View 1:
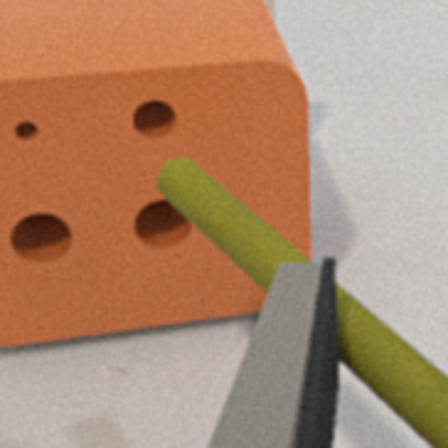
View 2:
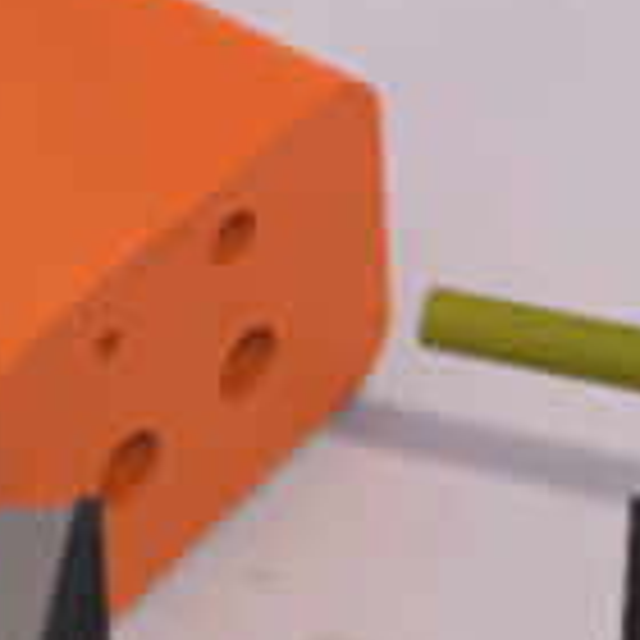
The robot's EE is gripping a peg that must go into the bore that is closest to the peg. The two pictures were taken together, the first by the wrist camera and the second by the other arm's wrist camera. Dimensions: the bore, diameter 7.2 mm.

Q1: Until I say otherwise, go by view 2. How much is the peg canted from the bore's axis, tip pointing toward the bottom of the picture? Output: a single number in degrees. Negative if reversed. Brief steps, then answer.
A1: Tip at [427, 316]
20 mm back along its center line: [611, 354]
If it were straight, that would be at [582, 400]
The difference has a component of 55.3 px toward the top of the picture
At about 9.72 px/mm, that's 55.3 / 9.72 = 5.7 mm
Its back end leans asin(5.7 / 20) = 17° that way, so its tip points toward the bottom of the picture
Answer: 17
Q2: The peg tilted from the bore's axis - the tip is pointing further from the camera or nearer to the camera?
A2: nearer
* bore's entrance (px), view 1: [154, 119]
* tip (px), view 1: [177, 177]
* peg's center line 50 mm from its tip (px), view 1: [363, 343]
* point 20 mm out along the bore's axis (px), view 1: [162, 173]
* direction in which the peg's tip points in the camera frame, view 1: [-0.59, -0.35, 0.73]
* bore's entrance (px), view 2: [234, 239]
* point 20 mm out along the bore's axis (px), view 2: [373, 315]
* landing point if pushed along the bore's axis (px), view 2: [243, 216]
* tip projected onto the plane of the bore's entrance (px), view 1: [164, 107]
